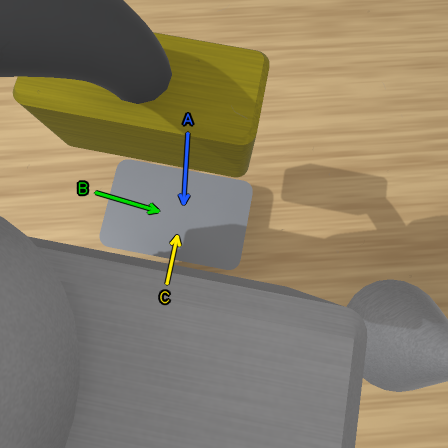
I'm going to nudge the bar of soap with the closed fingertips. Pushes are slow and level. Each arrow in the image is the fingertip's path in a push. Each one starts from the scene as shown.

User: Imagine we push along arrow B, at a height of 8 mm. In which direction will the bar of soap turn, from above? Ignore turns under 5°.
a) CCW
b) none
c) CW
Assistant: b

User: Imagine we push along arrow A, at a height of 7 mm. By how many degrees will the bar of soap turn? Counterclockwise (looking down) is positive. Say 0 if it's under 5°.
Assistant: 0
